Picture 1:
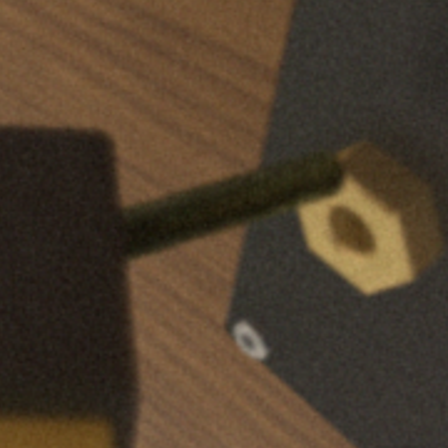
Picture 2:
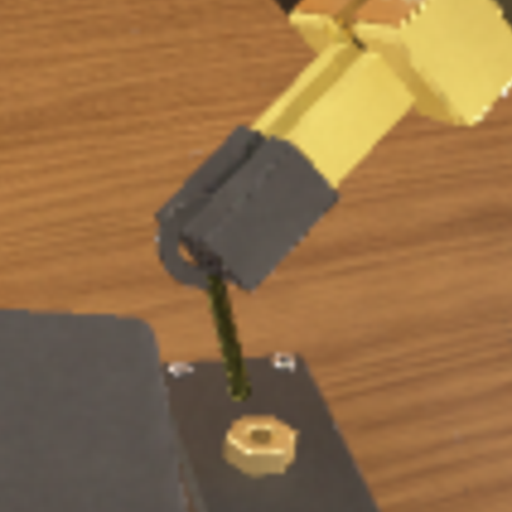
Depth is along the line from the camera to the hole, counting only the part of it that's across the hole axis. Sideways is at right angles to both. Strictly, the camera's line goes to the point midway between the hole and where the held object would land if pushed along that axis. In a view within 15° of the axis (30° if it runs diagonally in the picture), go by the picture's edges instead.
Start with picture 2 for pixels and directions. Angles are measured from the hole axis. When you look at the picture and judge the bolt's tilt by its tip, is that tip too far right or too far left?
The tip is too far right.
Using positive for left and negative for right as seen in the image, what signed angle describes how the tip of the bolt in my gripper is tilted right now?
-16°
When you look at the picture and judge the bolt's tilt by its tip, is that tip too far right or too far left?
The tip is too far right.
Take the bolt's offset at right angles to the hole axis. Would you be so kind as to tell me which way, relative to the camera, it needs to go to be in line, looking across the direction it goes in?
Toward the camera
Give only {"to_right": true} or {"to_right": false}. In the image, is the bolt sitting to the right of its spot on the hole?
{"to_right": false}
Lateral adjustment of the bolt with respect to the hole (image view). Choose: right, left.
Right
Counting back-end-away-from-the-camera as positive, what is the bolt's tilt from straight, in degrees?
7 degrees
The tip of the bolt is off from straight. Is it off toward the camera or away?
toward
